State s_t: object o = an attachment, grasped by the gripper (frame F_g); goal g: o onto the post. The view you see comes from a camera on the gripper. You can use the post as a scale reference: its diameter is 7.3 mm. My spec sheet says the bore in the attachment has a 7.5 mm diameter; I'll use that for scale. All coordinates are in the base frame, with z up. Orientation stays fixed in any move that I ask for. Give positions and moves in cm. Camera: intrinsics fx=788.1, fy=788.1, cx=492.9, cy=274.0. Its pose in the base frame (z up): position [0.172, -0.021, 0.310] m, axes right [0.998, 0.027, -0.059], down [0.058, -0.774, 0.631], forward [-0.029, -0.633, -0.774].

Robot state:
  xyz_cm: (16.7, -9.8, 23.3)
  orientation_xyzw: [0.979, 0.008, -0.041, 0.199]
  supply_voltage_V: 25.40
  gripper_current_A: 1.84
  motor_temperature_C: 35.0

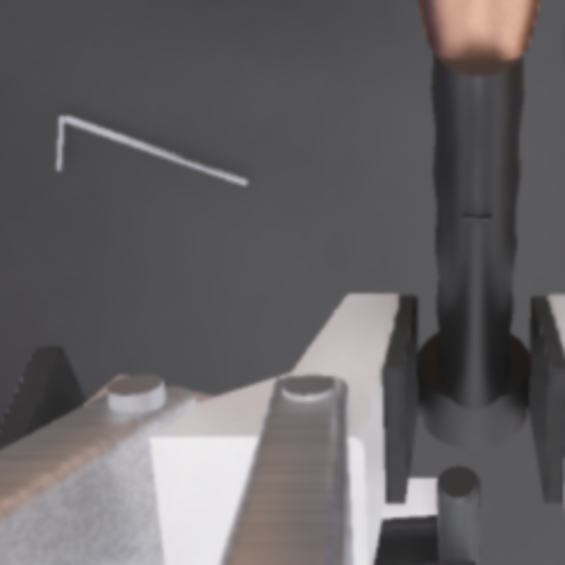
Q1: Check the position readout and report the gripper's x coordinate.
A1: 16.7 cm

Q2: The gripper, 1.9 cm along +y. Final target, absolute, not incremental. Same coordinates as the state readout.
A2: (16.7, -7.9, 23.3)

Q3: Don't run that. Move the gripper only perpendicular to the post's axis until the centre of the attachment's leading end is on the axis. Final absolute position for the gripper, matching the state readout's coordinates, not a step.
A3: (16.5, -9.8, 23.1)
